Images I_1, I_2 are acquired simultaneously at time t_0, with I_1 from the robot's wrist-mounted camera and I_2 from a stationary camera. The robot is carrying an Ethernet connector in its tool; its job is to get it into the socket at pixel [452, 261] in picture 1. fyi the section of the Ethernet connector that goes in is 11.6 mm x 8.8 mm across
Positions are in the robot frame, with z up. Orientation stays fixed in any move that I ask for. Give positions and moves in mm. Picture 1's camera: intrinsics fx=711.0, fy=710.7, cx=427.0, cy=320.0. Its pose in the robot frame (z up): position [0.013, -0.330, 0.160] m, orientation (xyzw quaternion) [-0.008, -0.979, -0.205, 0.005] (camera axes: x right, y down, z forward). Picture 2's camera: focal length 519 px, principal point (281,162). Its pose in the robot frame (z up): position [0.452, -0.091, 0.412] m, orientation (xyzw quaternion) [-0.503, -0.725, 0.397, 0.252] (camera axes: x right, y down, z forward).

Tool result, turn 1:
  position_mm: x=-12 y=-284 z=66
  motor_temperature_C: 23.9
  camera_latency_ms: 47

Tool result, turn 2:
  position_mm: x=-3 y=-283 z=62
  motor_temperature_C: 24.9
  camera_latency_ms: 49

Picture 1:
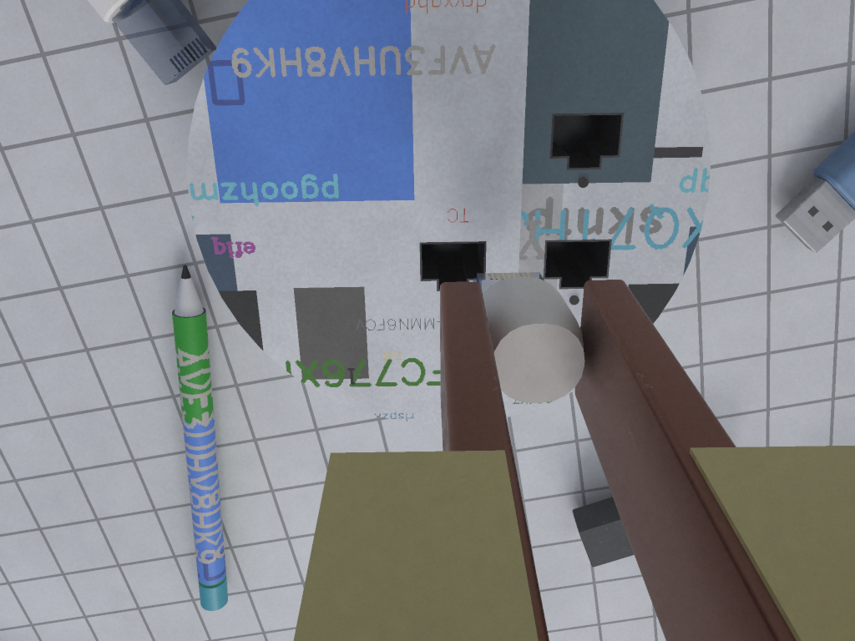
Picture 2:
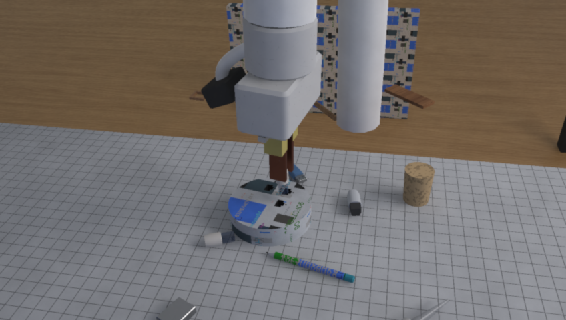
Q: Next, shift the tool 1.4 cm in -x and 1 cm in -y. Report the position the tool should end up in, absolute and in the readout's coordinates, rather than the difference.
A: x=-17 y=-293 z=62

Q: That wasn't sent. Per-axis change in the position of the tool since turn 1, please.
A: x=9 y=1 z=-4

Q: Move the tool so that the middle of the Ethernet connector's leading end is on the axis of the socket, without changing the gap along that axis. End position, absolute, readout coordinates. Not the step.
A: x=7 y=-285 z=62
